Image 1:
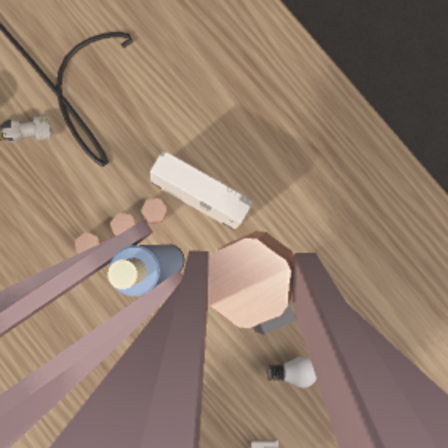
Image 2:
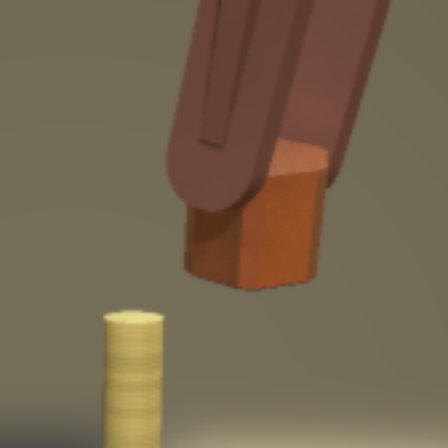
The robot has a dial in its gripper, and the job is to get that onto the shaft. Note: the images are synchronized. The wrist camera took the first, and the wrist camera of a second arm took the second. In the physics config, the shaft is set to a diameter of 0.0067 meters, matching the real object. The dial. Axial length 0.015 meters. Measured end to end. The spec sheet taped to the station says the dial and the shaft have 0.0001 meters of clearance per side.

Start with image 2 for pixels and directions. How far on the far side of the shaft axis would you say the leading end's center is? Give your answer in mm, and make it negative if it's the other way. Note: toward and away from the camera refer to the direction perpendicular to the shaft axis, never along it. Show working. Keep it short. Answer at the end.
Leading end at [250, 264], shaft at [133, 317]
Gap along the axis ≈ 2.1 mm
Pushed straight on, it lands at [249, 280]
Its miss has a component of 38.6 px away from the camera
Scale that way ≈ 1.39 px/mm
Offset = 38.6 / 1.39 = 27.8 mm
=> 27.8

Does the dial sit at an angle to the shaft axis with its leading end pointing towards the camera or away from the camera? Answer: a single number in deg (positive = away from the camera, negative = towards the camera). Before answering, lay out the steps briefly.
If it were straight, the dial would be seen about 82° from end-on
It's seen about 69° from end-on
Its rear end leans 82 - 69 = 13° towards the camera, so its leading end points away from the camera
=> 13

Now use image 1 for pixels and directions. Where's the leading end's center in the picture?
[257, 271]

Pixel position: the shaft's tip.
[122, 274]

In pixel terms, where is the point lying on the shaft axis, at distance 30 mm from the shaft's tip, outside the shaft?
[97, 282]

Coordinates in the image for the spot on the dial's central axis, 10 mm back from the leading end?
[250, 279]

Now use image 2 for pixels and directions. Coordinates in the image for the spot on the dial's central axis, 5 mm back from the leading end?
[253, 229]

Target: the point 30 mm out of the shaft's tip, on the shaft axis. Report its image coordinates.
[138, 35]

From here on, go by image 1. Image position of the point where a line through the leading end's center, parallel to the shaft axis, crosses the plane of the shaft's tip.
[257, 271]
